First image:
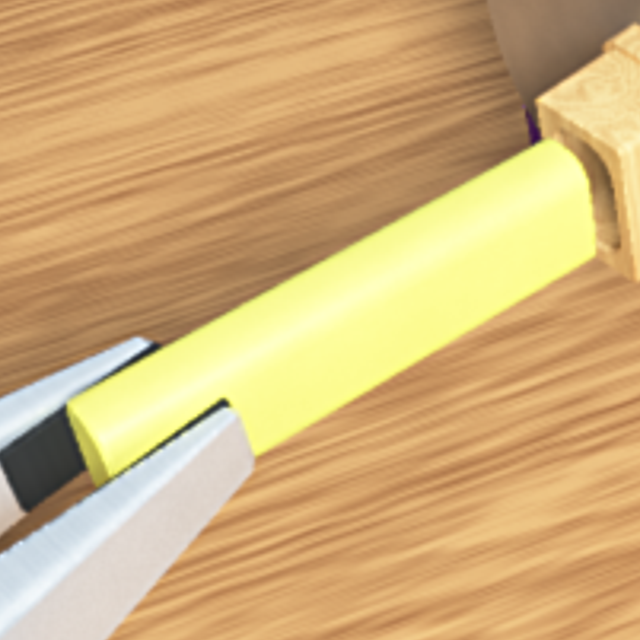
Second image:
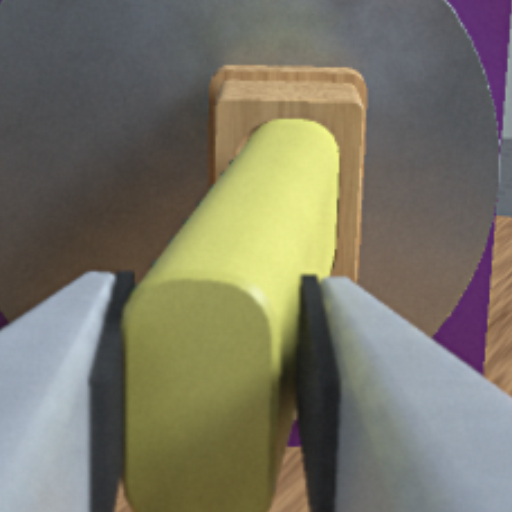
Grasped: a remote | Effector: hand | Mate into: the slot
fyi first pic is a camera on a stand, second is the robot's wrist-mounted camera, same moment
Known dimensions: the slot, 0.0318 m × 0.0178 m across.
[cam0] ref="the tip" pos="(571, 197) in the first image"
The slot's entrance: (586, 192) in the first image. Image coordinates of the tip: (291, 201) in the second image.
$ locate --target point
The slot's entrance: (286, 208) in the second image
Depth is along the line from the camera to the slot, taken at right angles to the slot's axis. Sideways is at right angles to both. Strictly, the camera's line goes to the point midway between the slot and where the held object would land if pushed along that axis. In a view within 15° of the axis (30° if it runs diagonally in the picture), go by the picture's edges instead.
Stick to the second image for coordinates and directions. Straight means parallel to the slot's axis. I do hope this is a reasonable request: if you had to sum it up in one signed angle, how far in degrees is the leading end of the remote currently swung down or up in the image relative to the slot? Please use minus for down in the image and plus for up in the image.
-2°
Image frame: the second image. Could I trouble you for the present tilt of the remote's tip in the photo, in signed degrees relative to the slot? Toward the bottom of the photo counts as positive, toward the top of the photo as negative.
+2°
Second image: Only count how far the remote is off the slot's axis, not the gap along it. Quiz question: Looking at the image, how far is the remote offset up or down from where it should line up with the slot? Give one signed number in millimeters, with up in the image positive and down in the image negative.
+2.5 mm
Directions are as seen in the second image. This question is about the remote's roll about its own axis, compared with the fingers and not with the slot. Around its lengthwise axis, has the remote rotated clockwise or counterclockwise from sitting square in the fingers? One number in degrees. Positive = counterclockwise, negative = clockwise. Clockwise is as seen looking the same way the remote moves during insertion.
0
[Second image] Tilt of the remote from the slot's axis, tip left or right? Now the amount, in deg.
6 deg right
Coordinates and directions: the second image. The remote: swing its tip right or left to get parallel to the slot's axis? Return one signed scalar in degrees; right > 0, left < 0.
-6
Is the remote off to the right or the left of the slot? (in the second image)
It's off to the right.
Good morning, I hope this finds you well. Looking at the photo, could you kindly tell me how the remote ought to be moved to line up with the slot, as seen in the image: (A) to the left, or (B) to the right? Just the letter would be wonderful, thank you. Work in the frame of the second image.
A
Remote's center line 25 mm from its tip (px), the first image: (476, 251)
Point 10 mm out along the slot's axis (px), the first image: (553, 216)
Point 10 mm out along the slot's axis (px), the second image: (286, 221)
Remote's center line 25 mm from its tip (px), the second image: (277, 231)
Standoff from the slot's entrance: 4.9 mm
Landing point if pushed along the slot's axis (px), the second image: (290, 195)
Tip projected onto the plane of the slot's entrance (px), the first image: (588, 185)
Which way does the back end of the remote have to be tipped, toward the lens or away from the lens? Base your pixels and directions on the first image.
Toward the lens
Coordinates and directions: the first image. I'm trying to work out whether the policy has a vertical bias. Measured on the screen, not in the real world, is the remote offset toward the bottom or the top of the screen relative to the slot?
Top
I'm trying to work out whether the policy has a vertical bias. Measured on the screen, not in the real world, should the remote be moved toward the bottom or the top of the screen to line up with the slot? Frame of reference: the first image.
Bottom
